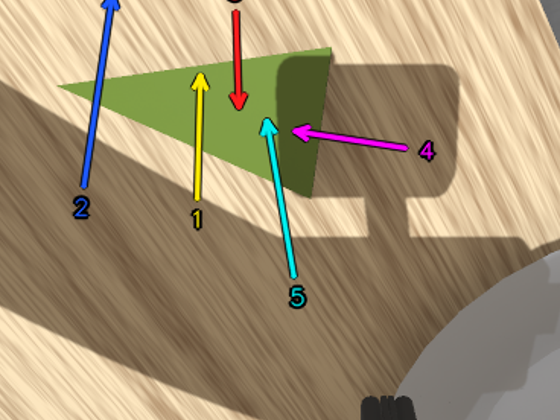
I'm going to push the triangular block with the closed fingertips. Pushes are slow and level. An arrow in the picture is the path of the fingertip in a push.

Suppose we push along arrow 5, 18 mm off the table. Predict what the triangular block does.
It slides, and turns counterclockwise by about 30° (seen from above).

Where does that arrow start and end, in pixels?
From [293, 276] to [266, 121]
